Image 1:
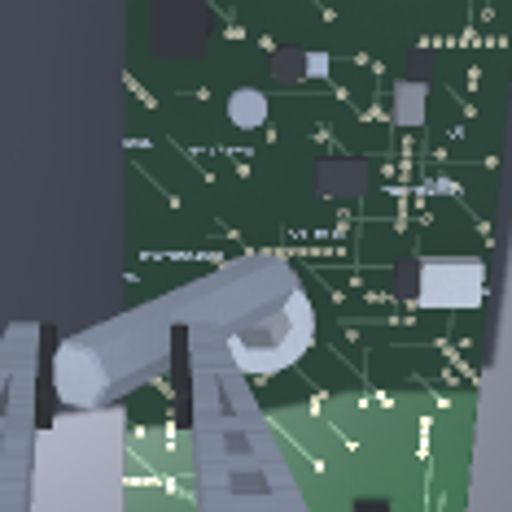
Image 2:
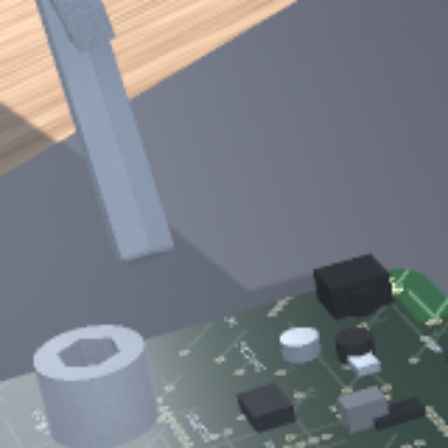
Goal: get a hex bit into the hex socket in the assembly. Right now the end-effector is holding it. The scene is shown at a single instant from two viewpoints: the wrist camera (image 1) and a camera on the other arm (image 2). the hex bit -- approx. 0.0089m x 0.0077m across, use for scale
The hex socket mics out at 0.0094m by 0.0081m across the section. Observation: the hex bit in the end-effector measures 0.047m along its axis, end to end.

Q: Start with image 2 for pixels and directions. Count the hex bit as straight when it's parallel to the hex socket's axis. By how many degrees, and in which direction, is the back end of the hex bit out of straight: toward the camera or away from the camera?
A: 34°, away from the camera
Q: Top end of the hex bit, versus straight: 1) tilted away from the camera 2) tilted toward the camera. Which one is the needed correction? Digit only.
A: 2
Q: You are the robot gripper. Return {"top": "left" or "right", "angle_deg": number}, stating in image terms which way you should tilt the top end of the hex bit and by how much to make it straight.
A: {"top": "right", "angle_deg": 5}
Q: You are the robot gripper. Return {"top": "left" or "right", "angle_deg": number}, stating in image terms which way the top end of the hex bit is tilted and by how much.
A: {"top": "left", "angle_deg": 5}
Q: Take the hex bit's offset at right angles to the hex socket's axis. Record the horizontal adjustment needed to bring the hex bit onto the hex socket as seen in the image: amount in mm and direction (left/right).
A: 11 mm left
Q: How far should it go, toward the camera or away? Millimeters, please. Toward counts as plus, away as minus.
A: +2 mm
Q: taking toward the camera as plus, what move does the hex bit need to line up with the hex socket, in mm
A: +2 mm
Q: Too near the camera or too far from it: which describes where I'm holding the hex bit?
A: Too far from it.
